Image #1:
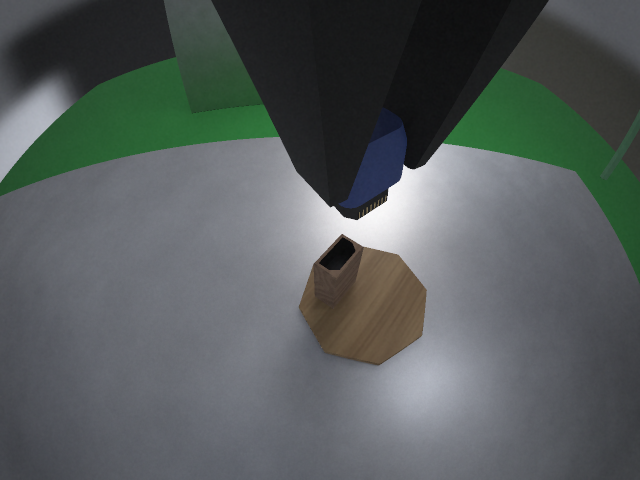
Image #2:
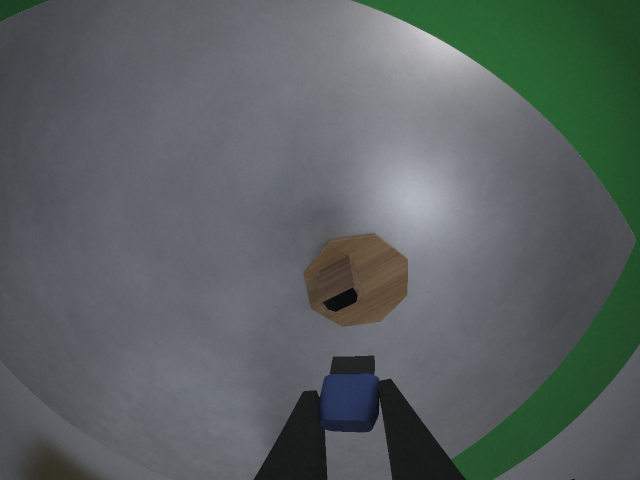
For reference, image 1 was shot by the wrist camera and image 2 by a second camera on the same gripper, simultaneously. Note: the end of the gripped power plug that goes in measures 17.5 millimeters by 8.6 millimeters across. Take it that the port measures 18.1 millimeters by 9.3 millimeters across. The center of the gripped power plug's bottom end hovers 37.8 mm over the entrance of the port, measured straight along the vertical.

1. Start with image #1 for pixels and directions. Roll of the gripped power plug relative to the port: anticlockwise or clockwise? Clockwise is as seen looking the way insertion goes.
Clockwise
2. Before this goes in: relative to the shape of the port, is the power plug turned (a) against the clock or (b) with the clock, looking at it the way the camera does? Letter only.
b
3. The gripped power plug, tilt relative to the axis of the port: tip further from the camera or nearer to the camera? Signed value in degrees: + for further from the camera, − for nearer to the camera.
9
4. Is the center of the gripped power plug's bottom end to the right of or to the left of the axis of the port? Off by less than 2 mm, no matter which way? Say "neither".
Right
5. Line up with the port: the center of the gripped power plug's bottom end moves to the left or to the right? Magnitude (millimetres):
Left, 6.3 mm
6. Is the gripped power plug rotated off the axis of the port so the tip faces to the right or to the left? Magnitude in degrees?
Right, 6°
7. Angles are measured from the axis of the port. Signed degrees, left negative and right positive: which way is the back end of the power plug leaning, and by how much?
-6°
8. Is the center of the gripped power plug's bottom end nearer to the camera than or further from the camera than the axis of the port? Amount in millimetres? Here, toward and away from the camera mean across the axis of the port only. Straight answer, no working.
Nearer, 3.3 mm
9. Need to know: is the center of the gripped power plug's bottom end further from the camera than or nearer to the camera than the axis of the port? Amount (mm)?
Nearer, 3.3 mm
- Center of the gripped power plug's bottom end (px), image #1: (364, 202)
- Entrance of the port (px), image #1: (339, 254)
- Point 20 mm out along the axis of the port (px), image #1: (342, 226)
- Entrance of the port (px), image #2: (341, 301)
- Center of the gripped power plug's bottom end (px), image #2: (354, 362)
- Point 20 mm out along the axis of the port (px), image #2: (344, 325)
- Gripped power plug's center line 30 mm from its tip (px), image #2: (346, 424)
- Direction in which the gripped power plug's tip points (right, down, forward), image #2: [0.18, -0.47, 0.87]
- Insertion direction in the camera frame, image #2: [0.01, -0.39, 0.92]
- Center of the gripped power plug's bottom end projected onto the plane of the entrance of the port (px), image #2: (348, 310)
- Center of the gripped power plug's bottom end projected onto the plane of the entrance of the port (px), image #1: (352, 263)
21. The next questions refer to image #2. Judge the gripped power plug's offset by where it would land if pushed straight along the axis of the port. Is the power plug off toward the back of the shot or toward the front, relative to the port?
Toward the back
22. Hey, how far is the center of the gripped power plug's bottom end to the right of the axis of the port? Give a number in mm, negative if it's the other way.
2.8
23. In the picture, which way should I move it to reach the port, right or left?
left
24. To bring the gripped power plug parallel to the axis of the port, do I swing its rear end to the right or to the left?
Right
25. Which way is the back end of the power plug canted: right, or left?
It's canted left.
